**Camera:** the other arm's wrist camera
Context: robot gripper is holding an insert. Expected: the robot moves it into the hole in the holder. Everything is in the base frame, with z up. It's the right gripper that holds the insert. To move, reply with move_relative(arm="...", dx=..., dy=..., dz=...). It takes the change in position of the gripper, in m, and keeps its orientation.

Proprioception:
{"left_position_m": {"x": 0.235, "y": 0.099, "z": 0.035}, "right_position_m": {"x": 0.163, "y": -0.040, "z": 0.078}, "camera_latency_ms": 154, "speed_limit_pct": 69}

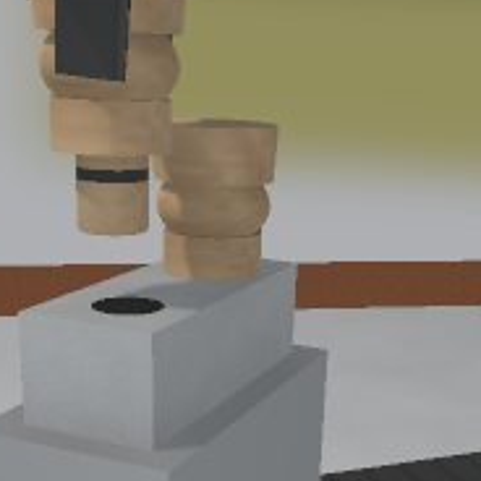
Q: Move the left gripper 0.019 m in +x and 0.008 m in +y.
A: move_relative(arm="left", dx=0.019, dy=0.008, dz=0.000)
